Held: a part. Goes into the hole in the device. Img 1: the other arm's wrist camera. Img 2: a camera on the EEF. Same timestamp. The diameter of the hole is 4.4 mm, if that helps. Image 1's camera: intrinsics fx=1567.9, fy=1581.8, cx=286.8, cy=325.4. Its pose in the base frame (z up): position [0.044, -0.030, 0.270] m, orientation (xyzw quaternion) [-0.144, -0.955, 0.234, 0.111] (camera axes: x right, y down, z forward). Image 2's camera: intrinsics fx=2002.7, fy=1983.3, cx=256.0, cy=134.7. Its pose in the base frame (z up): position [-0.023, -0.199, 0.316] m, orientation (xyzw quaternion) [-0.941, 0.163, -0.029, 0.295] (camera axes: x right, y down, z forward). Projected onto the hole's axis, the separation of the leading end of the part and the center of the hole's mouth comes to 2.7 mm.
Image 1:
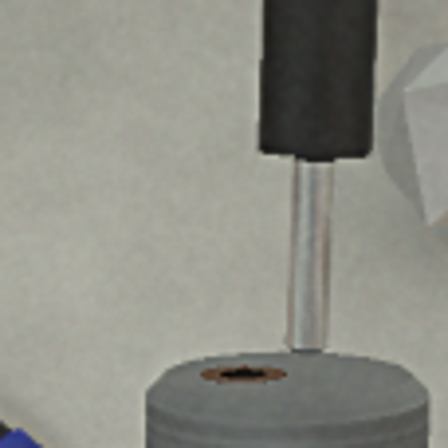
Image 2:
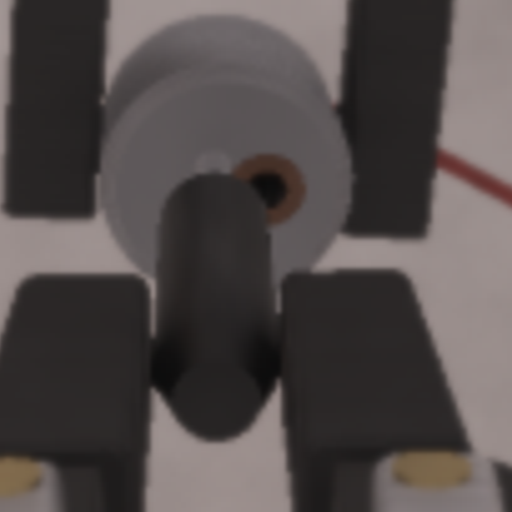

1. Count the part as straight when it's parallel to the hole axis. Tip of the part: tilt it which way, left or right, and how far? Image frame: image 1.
2° to the right
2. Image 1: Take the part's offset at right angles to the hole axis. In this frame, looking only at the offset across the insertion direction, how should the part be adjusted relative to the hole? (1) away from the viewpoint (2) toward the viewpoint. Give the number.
1
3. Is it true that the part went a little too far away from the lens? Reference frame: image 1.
No
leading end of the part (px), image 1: [307, 351]
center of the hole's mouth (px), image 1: [243, 374]
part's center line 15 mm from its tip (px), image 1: [313, 187]
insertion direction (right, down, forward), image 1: [0.00, 0.99, 0.16]
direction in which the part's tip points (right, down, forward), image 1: [-0.04, 0.98, 0.18]
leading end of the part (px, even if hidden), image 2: [213, 167]
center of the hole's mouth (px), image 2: [266, 190]
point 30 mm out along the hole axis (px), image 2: [287, 296]
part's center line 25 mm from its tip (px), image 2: [214, 248]
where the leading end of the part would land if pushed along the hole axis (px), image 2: [212, 159]
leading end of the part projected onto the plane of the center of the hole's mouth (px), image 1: [307, 380]
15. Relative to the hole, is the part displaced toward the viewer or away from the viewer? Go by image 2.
Toward the viewer
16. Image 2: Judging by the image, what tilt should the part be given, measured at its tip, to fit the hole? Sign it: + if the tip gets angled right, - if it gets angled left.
-2°
